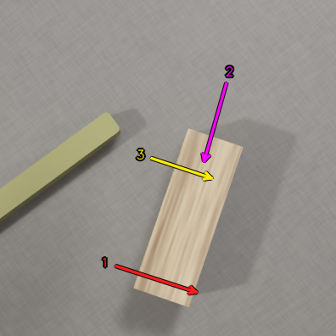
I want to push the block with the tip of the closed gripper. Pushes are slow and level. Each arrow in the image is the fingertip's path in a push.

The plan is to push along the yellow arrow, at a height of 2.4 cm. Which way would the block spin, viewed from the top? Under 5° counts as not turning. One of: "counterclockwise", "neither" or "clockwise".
clockwise
